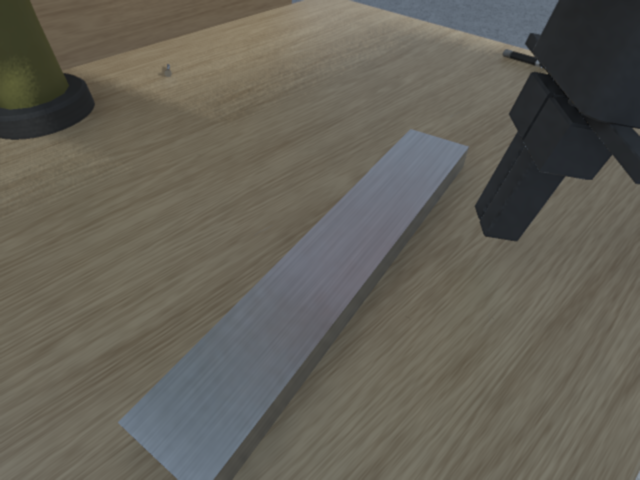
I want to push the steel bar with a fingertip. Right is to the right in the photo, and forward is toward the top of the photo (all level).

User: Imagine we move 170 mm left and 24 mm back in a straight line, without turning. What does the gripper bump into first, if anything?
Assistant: Nothing
